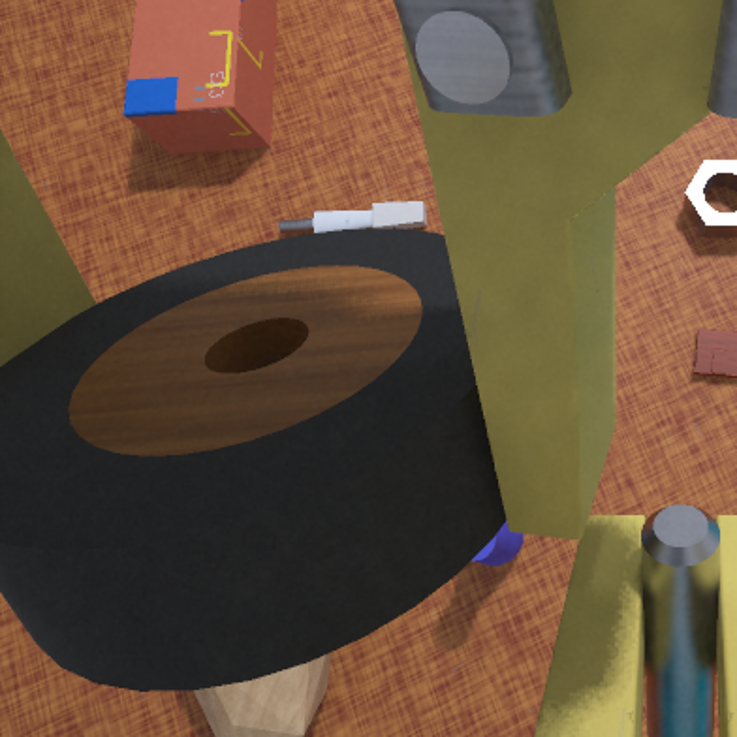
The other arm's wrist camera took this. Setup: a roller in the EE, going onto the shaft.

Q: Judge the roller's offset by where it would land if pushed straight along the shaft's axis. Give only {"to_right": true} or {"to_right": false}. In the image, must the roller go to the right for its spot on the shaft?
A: {"to_right": true}
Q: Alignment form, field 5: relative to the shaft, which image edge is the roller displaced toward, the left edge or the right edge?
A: Left edge
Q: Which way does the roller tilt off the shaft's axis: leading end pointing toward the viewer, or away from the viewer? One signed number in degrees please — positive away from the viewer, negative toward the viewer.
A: -1.4
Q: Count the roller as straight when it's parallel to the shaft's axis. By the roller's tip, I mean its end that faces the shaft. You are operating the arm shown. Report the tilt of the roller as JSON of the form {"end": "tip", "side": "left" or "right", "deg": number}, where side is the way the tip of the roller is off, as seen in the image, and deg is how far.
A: {"end": "tip", "side": "right", "deg": 4.3}
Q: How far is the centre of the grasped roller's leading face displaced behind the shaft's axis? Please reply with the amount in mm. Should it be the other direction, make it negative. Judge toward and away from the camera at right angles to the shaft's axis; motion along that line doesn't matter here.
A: 13.3
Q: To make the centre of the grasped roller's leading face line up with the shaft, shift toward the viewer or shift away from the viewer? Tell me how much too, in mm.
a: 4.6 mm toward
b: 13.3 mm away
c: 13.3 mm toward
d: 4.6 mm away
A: c
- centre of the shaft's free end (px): (680, 525)
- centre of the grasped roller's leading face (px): (308, 474)
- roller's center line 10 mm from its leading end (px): (273, 385)
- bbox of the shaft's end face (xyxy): [653, 504, 708, 547]
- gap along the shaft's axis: 2.7 mm
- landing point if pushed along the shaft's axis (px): (315, 496)
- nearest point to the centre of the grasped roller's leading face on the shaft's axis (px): (680, 503)
